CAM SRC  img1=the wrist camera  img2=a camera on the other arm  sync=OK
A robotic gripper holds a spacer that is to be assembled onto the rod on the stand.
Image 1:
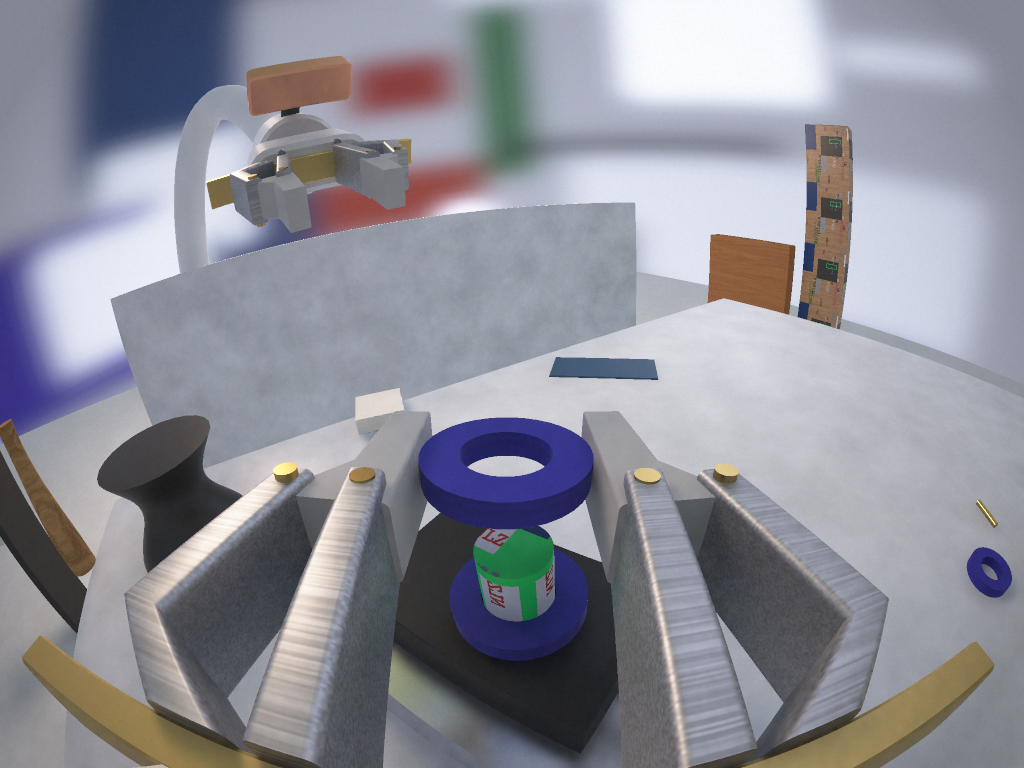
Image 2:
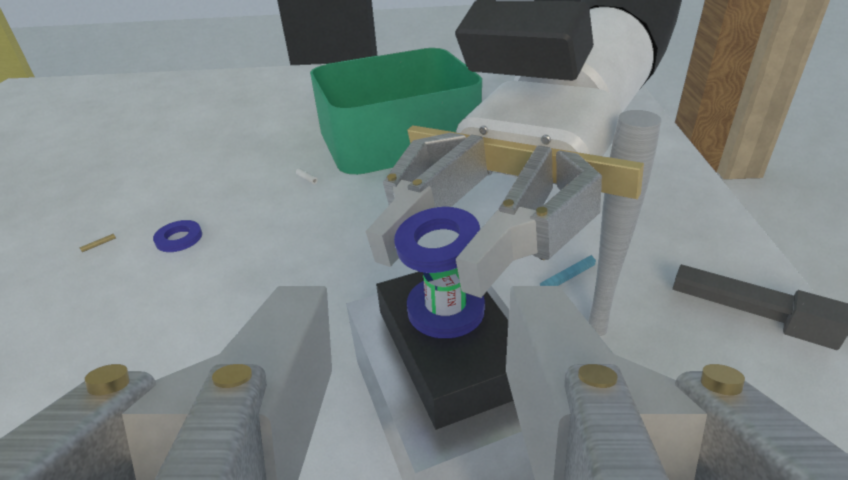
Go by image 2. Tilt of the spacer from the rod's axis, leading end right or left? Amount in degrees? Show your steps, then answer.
Leading end at (439, 244)
10 mm back along its center line: (435, 225)
If it were straight, that would be at (438, 225)
The difference has a component of 2.9 px left
At about 2.38 px/mm, that's 2.9 / 2.38 = 1.2 mm
Its rear end leans asin(1.2 / 10) = 7° that way, so its leading end points right
Final answer: 7° right
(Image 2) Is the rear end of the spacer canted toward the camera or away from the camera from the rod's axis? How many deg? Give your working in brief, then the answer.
If it were straight, the spacer would be seen about 53° from end-on
It's seen about 51° from end-on
Its rear end leans 53 - 51 = 2° toward the camera, so its leading end points away from the camera
Final answer: 2° toward
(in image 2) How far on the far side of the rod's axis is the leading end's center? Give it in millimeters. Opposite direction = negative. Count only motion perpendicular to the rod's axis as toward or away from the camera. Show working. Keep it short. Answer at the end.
Image 2: leading end at (439, 244), rod at (444, 272)
Image 1: leading end at (506, 477), rod at (513, 548)
Let g be the gap along the axis, d the offset away from image 2's camera, and s the offset to the right in image 2
s ≈ -1.9 mm
In image 2 it looks 12.5 mm out along the axis: 0.76 g + 0.64 d = 12.5
In image 1 it looks 15.5 mm out along the axis: 0.68 g - 0.64 d - 0.36 s = 15.5
Solving: g = 19.0 mm, d = -3.0 mm
Final answer: -3.0
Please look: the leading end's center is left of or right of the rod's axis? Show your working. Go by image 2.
Leading end at (439, 244), rod at (444, 272)
Gap along the axis ≈ 19.0 mm
Pushed straight on, it lands at (440, 277)
Its miss has a component of 4.1 px left
Scale that way ≈ 2.19 px/mm
Offset = 4.1 / 2.19 = 1.9 mm
Final answer: left
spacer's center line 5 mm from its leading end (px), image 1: (505, 457)
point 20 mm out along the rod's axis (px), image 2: (443, 237)
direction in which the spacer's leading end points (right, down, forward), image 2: [0.17, 0.75, 0.64]
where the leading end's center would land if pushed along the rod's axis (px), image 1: (512, 537)
